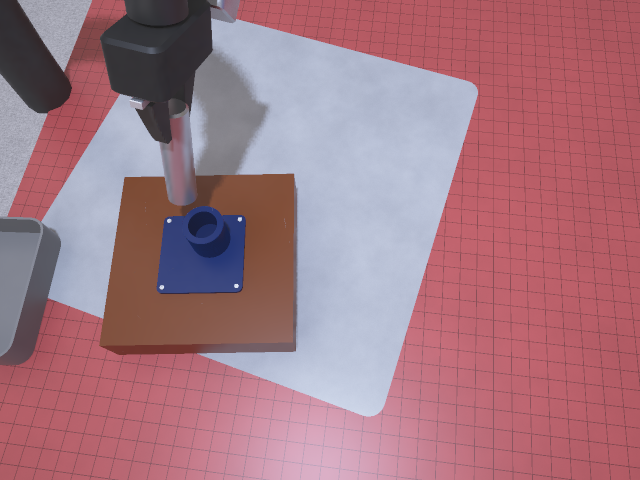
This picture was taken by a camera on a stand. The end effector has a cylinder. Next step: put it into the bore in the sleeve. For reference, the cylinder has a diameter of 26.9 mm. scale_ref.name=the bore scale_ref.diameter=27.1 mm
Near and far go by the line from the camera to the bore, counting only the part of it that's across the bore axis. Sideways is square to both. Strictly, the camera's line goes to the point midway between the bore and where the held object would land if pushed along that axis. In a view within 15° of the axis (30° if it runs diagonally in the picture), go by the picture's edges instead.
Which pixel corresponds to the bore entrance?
[202, 224]
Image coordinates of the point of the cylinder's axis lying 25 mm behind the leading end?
[180, 176]
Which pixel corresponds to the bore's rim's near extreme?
[209, 236]
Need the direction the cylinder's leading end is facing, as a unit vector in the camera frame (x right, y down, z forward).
[-0.11, 0.66, 0.74]
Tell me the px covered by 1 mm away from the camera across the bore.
1.0
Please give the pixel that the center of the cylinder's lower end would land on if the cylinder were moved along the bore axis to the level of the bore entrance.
[184, 199]
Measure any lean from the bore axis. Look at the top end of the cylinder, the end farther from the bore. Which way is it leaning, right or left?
Right
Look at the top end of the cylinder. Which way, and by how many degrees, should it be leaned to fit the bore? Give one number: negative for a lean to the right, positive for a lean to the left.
+16°
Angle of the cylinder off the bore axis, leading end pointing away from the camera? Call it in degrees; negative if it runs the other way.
-13
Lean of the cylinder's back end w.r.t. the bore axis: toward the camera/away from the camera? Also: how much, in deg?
13° away
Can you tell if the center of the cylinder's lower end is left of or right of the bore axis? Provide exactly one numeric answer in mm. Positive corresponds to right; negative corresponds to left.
-3
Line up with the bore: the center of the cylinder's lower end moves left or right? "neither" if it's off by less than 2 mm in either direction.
Right
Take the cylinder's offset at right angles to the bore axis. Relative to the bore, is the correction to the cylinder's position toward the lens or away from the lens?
Toward the lens
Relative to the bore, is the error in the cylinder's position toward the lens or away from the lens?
Away from the lens
